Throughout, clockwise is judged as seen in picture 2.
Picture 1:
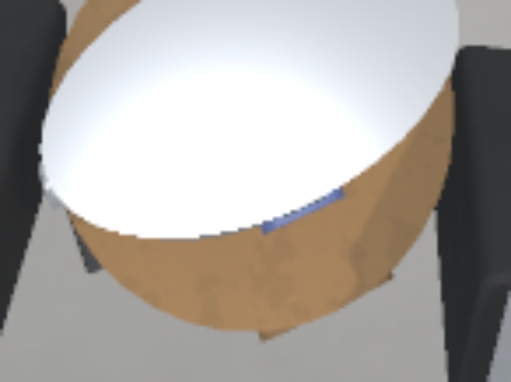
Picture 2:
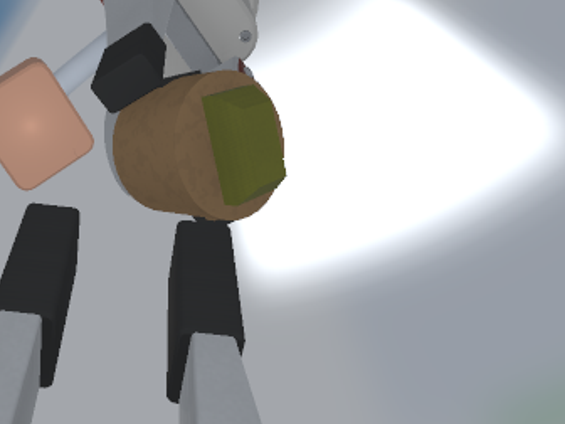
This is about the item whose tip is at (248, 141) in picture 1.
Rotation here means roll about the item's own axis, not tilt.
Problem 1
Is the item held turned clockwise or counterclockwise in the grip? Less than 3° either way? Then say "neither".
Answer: clockwise
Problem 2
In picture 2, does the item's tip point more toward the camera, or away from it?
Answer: toward
